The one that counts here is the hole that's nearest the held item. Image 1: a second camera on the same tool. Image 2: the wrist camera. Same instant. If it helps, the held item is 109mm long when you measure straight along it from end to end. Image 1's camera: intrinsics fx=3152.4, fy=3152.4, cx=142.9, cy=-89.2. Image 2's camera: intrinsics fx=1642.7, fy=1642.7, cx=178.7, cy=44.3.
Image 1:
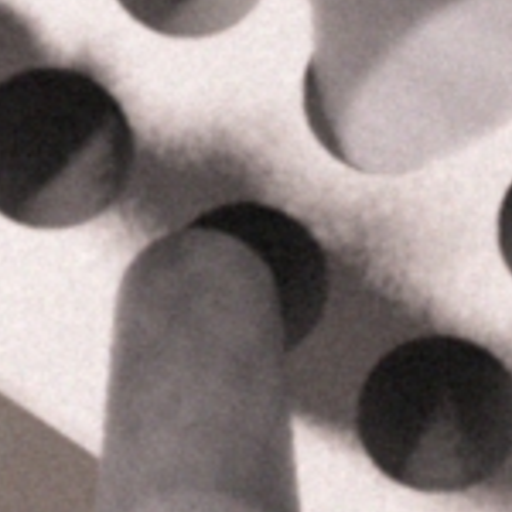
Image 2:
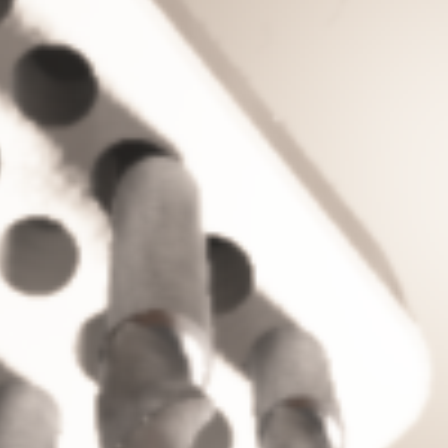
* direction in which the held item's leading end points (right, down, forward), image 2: [-0.01, -0.21, 0.98]
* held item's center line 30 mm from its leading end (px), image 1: (197, 468)

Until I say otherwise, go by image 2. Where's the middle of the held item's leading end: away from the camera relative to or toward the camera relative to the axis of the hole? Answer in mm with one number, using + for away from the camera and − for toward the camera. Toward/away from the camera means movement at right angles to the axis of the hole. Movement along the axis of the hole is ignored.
0.5

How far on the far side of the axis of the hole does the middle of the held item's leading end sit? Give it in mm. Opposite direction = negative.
0.5
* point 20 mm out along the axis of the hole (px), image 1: (256, 389)
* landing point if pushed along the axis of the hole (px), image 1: (195, 285)
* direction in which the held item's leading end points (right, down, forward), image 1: [0.02, -0.15, 0.99]
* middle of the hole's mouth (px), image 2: (133, 181)

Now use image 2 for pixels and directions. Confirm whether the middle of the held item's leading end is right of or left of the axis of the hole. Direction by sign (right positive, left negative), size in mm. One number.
3.0
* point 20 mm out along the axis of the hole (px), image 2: (129, 230)
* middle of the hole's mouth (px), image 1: (245, 283)
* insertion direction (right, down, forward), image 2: [0.00, -0.18, 0.98]
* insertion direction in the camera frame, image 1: [0.00, -0.18, 0.98]

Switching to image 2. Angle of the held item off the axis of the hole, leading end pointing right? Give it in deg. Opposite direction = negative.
0
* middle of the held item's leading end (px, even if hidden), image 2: (159, 196)

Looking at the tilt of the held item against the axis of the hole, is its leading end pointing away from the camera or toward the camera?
toward

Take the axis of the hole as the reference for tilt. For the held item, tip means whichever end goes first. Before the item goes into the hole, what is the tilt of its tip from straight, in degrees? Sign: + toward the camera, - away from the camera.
+2°
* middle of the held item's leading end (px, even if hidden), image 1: (196, 305)
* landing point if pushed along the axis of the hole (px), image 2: (159, 187)
